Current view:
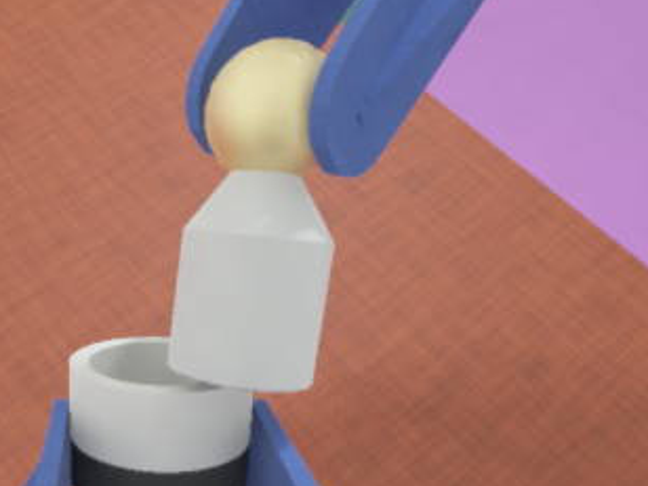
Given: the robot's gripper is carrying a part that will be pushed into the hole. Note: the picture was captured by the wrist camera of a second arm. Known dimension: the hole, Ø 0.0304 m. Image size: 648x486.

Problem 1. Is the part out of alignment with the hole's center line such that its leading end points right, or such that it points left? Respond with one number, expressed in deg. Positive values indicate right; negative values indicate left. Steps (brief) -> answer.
Leading end at [237, 373]
50 mm back along its center line: [276, 93]
If it were straight, that would be at [255, 87]
The difference has a component of 24.6 px right
At about 6.05 px/mm, that's 24.6 / 6.05 = 4.1 mm
Its back end leans asin(4.1 / 50) = 5° that way, so its leading end points left
Answer: -5
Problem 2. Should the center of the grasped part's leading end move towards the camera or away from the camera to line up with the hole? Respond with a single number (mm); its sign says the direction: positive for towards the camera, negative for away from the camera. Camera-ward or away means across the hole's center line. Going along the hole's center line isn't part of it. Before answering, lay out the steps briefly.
Leading end at [237, 373], hole at [160, 361]
Gap along the axis ≈ 1.8 mm
Pushed straight in, it lands at [237, 382]
Its miss has a component of 18.0 px towards the camera
Scale that way ≈ 1.58 px/mm
Offset = 18.0 / 1.58 = 11.4 mm
Answer: -11.4
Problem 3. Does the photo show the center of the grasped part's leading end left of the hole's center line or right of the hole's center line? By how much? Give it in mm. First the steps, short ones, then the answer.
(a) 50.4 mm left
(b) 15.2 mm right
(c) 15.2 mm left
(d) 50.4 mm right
Leading end at [237, 373], hole at [160, 361]
Gap along the axis ≈ 1.8 mm
Pushed straight in, it lands at [237, 382]
Its miss has a component of 77.1 px right
Scale that way ≈ 5.08 px/mm
Offset = 77.1 / 5.08 = 15.2 mm
Answer: b
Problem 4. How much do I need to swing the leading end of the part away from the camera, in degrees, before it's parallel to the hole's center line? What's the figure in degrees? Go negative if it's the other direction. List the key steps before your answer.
If it were straight, the part would be seen about 72° from end-on
It's seen about 78° from end-on
Its back end leans 78 - 72 = 6° away from the camera, so its leading end points towards the camera
Answer: 6
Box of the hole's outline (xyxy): [88, 341, 234, 385]
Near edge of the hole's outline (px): [155, 385]
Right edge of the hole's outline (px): [234, 364]
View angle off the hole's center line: 73°
